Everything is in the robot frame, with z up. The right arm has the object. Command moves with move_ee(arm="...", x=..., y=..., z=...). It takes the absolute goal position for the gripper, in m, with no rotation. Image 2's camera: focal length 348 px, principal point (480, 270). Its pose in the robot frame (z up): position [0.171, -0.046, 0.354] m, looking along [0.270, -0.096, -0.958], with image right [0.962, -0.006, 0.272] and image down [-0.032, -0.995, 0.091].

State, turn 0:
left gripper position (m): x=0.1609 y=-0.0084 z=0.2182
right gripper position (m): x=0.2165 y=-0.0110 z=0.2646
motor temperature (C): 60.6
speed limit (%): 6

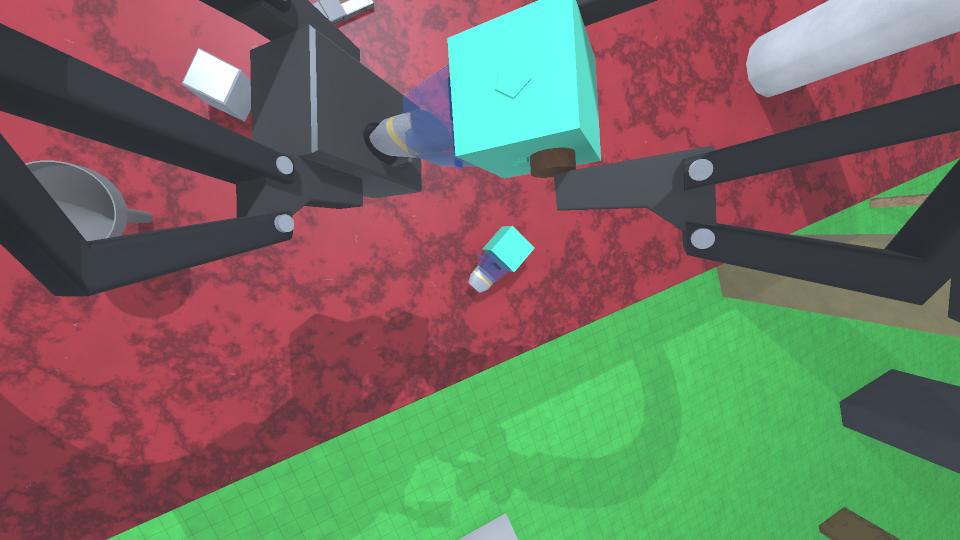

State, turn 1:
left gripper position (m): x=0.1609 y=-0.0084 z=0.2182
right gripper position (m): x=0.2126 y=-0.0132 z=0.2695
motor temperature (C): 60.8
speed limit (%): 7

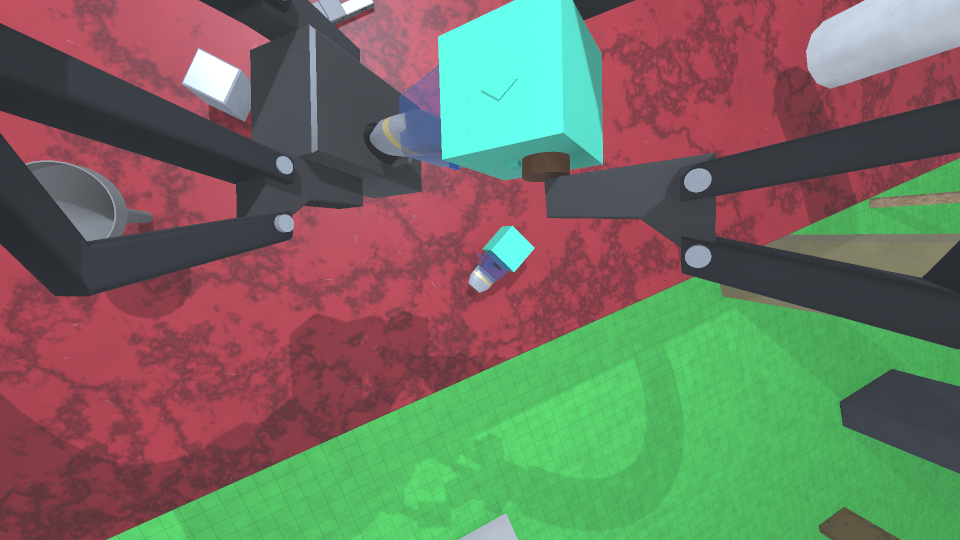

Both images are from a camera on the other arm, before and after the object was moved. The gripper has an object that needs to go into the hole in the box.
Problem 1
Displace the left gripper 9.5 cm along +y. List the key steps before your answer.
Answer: Now at x=0.1609 y=-0.0084 z=0.2182
Move by x=0.0000 y=0.0950 z=0.0000
x: 0.1609 + 0.0000 = 0.1609
y: -0.0084 + 0.0950 = 0.0866
z: 0.2182 + 0.0000 = 0.2182
So: move_ee(arm="left", x=0.1609, y=0.0866, z=0.2182)
